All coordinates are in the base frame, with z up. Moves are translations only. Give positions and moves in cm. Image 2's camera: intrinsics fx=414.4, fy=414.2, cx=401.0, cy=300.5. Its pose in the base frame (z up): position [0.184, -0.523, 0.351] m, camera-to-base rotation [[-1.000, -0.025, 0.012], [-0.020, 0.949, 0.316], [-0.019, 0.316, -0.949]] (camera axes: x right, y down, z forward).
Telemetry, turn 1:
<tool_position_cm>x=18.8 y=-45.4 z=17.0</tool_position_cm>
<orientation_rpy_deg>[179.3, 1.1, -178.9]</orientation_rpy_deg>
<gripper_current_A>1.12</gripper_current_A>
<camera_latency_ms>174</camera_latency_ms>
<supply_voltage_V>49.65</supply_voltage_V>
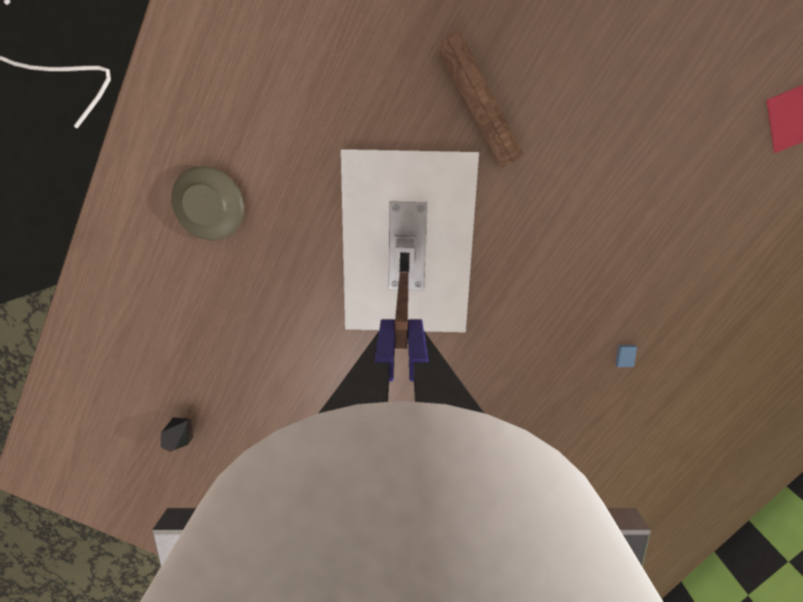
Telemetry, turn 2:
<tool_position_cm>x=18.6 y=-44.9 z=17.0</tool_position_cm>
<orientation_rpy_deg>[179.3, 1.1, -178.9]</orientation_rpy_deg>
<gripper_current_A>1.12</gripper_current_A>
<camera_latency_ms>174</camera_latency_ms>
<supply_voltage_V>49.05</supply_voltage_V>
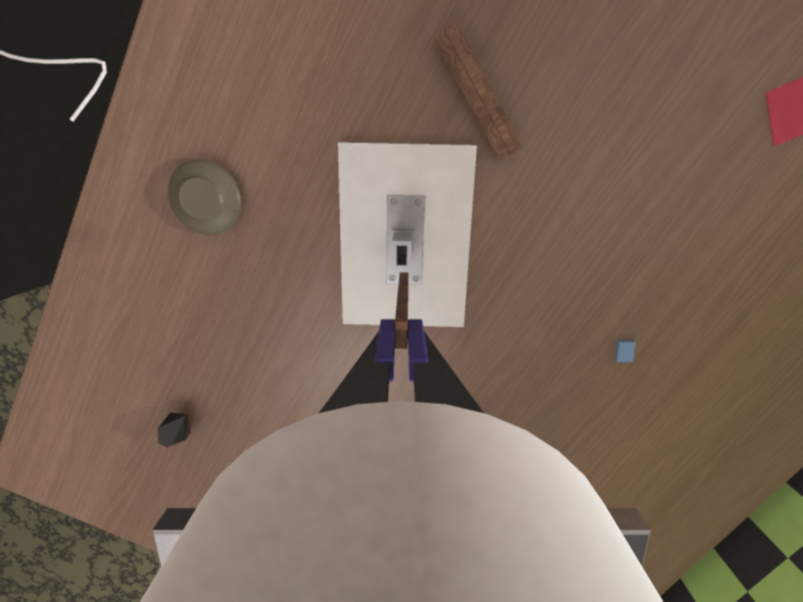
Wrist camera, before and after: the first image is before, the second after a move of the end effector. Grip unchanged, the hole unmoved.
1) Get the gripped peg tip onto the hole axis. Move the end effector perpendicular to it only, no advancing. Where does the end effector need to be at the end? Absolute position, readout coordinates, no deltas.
x=18.9 y=-45.2 z=17.0
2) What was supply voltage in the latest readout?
49.05 V
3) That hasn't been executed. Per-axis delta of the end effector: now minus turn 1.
x=-0.2 y=0.5 z=0.0
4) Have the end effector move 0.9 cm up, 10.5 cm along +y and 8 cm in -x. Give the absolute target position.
x=10.6 y=-34.4 z=17.9
